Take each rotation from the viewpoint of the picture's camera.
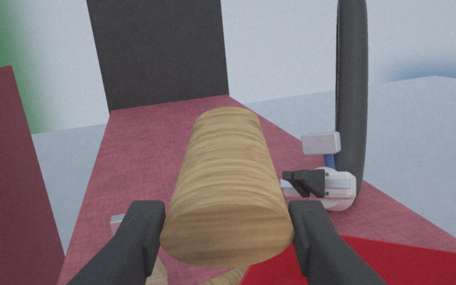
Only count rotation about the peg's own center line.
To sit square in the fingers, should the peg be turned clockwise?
Yes
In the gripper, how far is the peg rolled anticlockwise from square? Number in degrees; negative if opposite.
5
